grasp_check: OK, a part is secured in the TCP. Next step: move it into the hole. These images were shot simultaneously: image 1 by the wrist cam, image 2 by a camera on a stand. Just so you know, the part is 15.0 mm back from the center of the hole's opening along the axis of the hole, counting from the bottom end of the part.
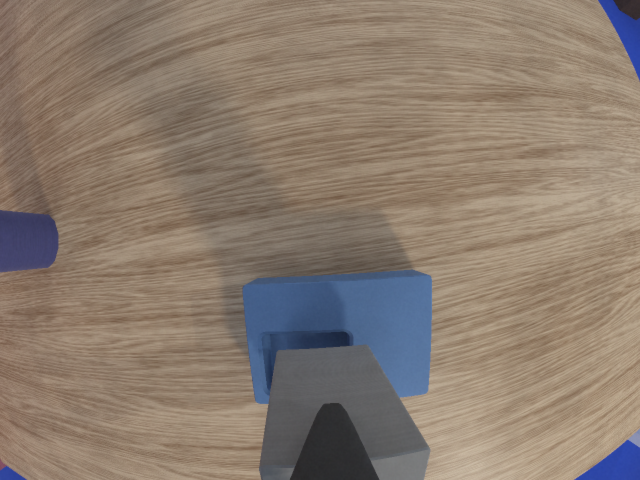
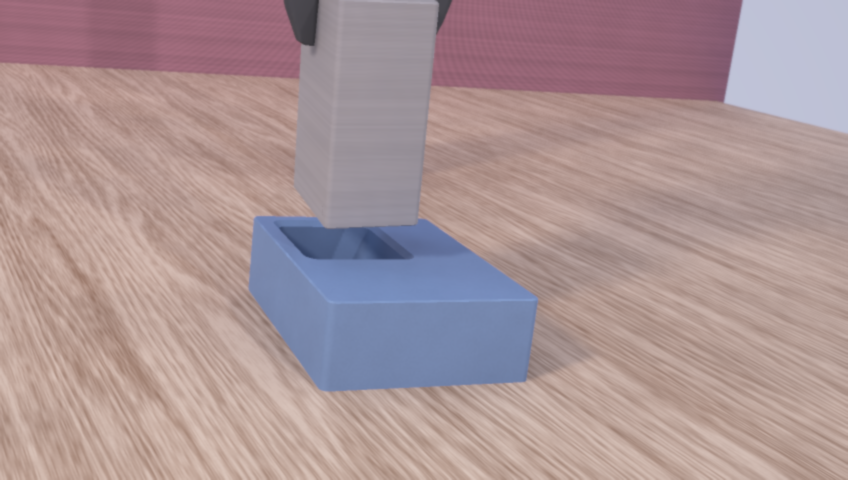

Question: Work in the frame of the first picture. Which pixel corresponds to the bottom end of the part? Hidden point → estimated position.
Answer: (324, 377)

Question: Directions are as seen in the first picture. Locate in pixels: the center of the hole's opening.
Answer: (306, 365)

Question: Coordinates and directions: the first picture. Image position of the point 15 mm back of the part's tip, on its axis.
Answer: (327, 393)

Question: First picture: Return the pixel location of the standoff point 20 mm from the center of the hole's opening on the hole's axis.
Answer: (303, 382)

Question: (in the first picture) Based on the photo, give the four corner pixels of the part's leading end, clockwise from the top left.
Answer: (277, 350), (367, 344), (366, 399), (282, 405)

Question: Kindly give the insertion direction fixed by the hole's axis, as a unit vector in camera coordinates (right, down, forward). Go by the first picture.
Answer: [0.02, 0.01, 1.00]

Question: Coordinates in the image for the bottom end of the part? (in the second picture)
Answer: (353, 205)

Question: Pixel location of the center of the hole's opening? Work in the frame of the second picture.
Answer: (341, 238)

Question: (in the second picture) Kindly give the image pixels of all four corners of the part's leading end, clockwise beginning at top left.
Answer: (294, 186), (377, 184), (417, 225), (325, 229)

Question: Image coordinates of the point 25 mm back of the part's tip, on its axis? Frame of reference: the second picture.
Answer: (358, 137)

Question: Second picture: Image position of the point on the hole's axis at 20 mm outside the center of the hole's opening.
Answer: (347, 185)

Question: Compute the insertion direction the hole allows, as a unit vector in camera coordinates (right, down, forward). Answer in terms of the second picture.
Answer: [-0.11, 0.96, 0.25]

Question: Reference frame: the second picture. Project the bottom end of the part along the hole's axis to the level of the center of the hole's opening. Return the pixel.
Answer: (349, 246)

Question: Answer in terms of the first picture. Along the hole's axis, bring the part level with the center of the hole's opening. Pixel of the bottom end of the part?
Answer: (324, 365)

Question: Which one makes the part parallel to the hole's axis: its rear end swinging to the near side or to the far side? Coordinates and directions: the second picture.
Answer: Far side

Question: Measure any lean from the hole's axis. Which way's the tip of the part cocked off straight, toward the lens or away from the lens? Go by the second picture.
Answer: Away

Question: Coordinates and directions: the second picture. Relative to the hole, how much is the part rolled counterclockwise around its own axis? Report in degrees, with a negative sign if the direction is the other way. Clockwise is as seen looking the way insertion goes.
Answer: -1

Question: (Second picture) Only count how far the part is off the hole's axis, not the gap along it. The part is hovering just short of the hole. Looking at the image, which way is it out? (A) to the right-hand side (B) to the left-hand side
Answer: A

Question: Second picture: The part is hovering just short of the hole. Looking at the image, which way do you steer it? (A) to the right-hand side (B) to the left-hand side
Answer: B

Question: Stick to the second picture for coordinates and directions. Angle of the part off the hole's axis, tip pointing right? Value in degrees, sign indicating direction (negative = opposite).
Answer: 1

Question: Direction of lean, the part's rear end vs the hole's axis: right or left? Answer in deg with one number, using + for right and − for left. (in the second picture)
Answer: -1

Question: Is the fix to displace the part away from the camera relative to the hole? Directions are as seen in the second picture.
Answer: Yes

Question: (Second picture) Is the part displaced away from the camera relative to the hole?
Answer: No

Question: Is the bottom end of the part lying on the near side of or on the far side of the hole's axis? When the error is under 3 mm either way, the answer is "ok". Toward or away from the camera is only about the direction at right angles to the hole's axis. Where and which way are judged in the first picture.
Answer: ok

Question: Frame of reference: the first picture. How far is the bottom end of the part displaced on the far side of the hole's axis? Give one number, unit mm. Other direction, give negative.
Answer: -1.2
